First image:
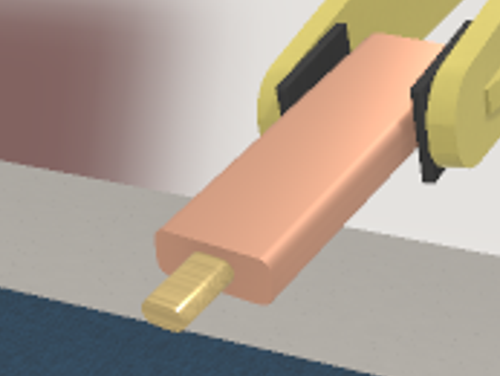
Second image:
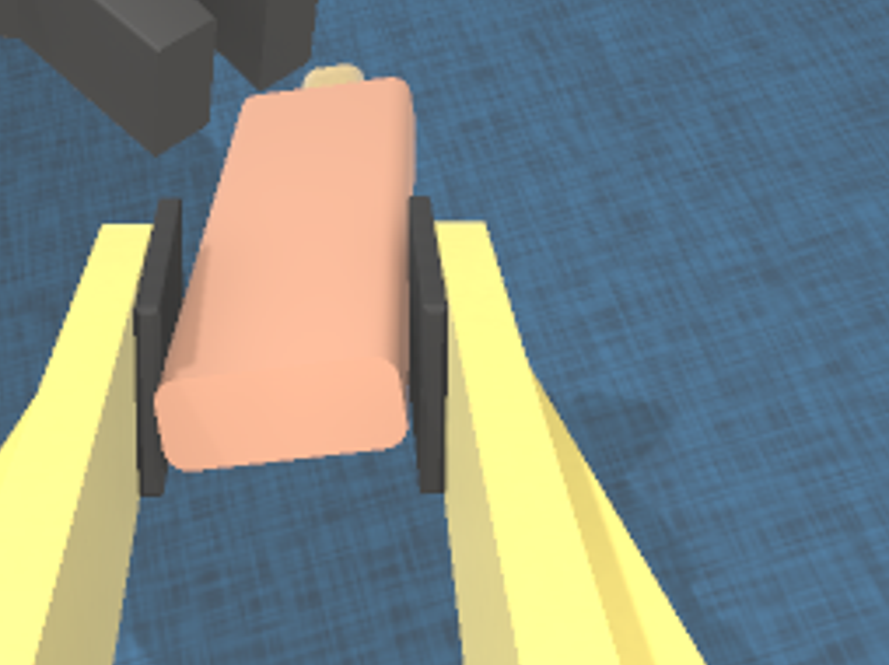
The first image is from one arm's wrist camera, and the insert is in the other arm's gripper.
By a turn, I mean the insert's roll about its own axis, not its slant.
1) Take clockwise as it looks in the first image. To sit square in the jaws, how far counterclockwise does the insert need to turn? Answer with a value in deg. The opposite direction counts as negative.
9
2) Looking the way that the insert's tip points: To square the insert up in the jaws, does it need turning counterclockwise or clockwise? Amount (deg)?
9° clockwise
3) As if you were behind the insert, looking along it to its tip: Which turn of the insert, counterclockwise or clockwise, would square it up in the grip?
clockwise
